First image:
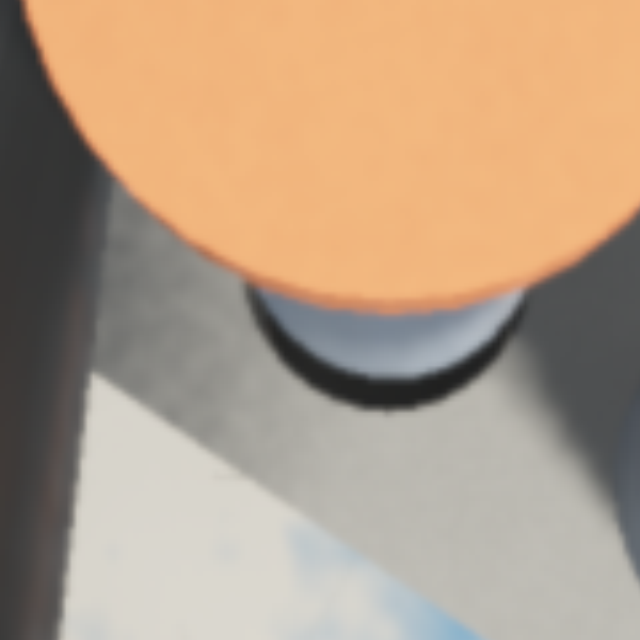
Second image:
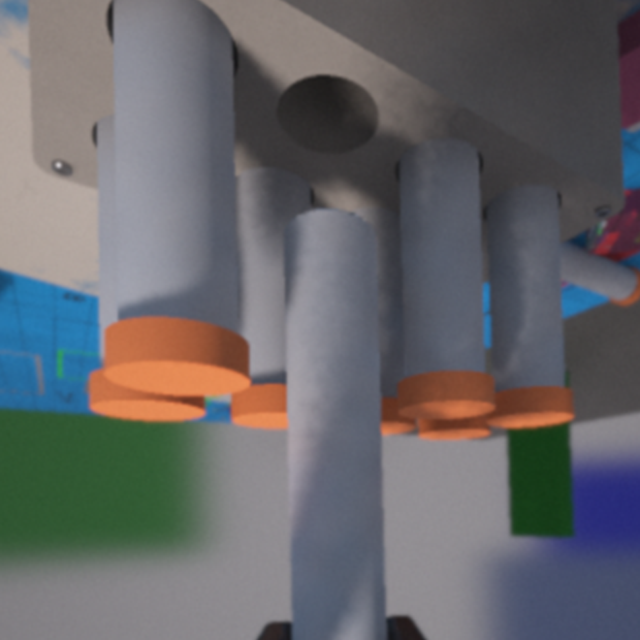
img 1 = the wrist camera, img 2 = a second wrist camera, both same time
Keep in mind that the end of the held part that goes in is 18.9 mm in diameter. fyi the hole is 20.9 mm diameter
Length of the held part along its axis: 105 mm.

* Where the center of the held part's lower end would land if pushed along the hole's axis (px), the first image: (391, 240)
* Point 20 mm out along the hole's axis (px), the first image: (387, 217)
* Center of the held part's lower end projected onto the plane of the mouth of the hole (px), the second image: (327, 119)
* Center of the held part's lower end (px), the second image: (330, 232)
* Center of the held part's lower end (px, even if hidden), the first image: (391, 208)
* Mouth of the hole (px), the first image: (387, 243)
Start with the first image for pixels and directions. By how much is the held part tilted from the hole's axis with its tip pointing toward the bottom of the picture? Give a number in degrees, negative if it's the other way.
0.0
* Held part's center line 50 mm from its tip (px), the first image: (391, 108)
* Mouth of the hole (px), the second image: (328, 118)
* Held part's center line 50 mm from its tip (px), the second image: (336, 476)
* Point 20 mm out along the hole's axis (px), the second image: (330, 213)
